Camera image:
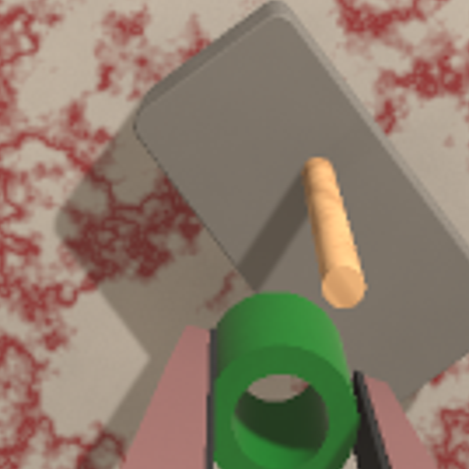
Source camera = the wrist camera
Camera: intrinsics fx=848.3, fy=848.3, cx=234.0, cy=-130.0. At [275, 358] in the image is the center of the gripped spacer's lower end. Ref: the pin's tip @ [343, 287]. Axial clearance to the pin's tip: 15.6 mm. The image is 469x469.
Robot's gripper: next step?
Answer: Shift the gripped spacer 12.1 mm right. Then guide it straight on.
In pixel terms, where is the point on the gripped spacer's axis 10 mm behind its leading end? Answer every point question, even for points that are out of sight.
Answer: [279, 402]
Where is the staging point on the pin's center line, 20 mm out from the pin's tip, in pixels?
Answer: [360, 361]
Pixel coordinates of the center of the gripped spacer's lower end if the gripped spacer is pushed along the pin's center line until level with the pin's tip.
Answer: [271, 301]
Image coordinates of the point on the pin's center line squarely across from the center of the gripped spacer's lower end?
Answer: [356, 342]
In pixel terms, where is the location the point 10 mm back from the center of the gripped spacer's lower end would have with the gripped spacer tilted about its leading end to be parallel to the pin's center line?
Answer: [278, 403]
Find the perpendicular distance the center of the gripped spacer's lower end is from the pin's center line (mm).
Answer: 12.1
